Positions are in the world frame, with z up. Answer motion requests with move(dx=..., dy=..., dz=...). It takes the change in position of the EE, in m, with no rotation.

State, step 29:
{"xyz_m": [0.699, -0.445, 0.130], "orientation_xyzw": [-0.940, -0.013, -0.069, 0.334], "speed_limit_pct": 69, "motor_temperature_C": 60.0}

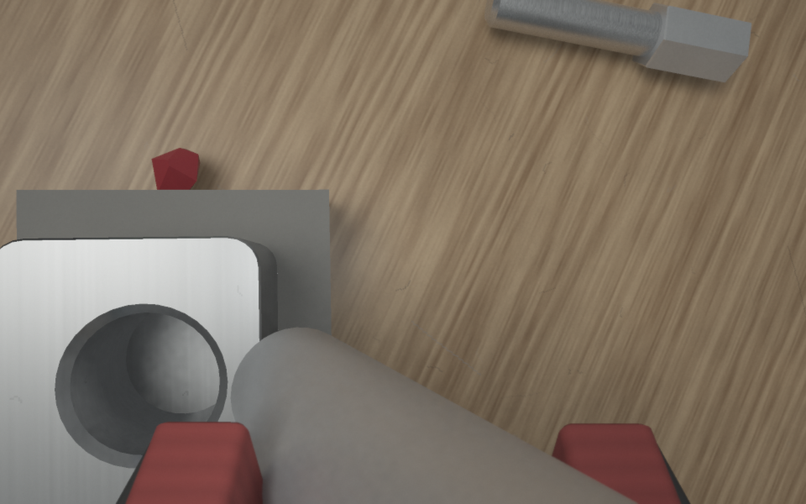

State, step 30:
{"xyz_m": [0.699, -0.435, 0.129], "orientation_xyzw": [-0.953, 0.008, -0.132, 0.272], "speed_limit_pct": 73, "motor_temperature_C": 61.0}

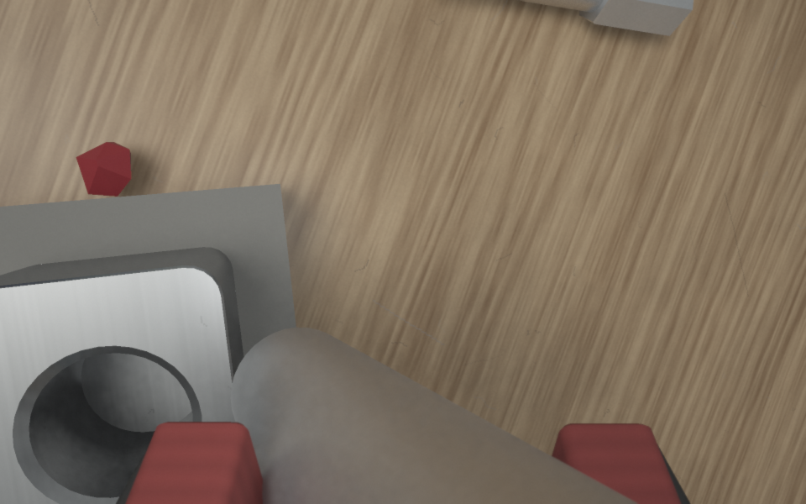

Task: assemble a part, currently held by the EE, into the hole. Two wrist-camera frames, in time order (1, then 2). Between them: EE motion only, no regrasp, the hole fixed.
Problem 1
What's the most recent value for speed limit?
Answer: 73%

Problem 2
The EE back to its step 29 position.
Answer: move(dx=0.000, dy=-0.010, dz=0.001)

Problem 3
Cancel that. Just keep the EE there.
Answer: move(dx=0.000, dy=0.000, dz=0.000)
